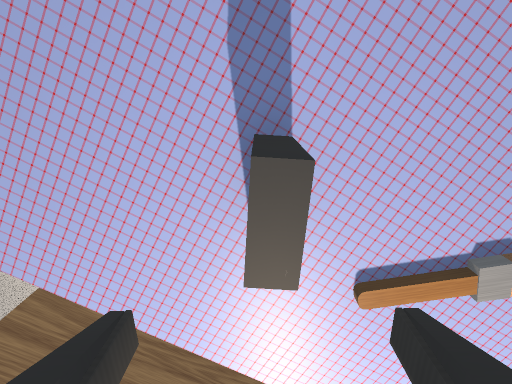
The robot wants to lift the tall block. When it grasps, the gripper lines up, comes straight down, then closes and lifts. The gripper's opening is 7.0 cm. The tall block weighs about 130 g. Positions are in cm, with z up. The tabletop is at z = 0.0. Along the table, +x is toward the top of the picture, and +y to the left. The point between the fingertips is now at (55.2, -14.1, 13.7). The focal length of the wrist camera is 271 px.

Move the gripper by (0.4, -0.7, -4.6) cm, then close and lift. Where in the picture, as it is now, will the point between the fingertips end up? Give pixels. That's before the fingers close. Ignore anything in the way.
(277, 235)

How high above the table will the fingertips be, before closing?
9.1 cm

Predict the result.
The fingers miss it, and close on air.

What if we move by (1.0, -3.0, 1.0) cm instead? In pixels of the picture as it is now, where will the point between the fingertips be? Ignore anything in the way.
(396, 324)

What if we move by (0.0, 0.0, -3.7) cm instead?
(261, 254)
